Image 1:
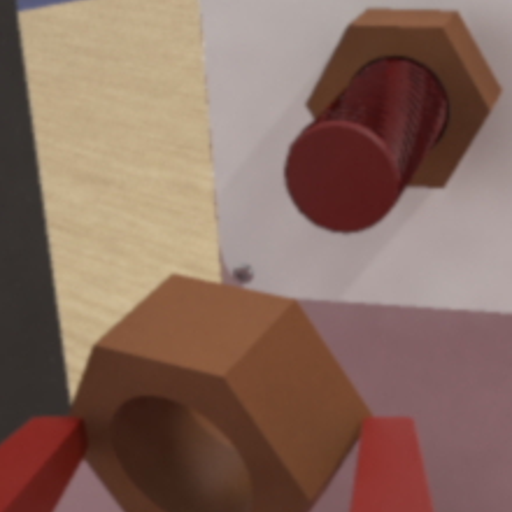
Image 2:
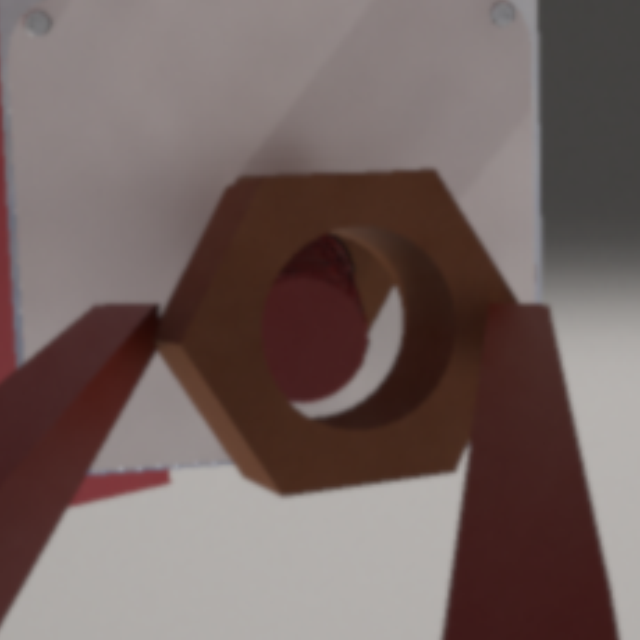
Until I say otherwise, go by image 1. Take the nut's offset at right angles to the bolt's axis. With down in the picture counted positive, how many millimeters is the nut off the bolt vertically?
13.4 mm

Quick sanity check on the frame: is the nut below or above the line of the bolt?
Below

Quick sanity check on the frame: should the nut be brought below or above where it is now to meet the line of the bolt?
Above

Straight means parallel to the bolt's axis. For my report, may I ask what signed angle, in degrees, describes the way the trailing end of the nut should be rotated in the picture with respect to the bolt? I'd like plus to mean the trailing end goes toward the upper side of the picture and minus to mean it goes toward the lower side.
+11°

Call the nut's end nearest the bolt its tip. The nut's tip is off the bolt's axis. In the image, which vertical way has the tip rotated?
Up

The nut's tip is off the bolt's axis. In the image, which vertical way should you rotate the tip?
Down

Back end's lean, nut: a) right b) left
b
